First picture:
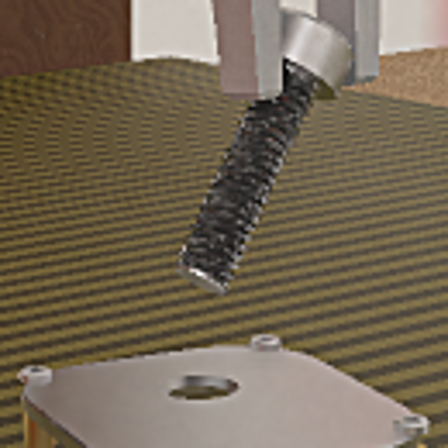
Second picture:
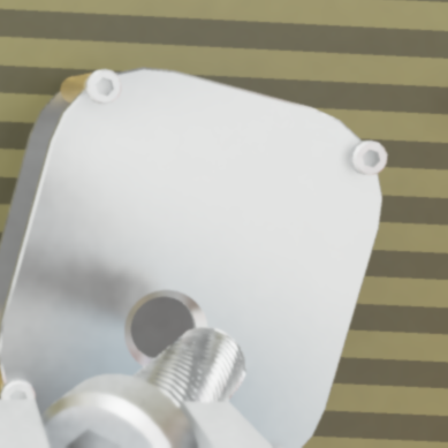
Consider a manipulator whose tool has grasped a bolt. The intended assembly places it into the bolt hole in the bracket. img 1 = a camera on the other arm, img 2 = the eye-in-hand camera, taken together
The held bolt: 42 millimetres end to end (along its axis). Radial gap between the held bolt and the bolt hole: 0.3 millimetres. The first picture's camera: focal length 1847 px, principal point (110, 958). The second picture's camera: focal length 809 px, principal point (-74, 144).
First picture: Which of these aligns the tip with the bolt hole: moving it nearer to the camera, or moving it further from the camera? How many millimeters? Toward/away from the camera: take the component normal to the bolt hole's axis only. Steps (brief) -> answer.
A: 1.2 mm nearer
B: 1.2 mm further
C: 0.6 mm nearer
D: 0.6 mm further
The first picture: tip at (199, 281), bolt hole at (199, 387)
The second picture: tip at (210, 360), bolt hole at (165, 331)
Let g be the gap along the axis, d the offset away from the first picture's camera, and s the offset to the right in the first picture
s ≈ -0.1 mm
In the first picture it looks 16.5 mm out along the axis: 0.96 g + 0.29 d = 16.5
In the second picture it looks -1.2 mm across the axis (down is positive): 1.0 d + 0.05 s = -1.2
Solving: g = 17.5 mm, d = -1.2 mm
So: B

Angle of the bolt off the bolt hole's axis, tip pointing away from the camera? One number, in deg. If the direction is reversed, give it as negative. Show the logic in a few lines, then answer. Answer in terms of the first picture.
If it were straight, the bolt would be seen about 76° from end-on
It's seen about 99° from end-on
Its back end leans 99 - 76 = 23° further from the camera, so its tip points nearer to the camera
So: -23
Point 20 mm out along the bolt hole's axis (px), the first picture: (200, 263)
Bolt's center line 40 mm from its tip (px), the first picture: (308, 41)
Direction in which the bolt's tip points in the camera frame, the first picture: [-0.42, 0.89, 0.18]
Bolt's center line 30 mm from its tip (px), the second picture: (138, 434)
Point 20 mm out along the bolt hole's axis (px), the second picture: (210, 372)
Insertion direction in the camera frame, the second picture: [-0.01, -0.05, 1.00]
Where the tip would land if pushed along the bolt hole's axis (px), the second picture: (171, 326)
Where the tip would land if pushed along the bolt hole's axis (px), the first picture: (198, 389)
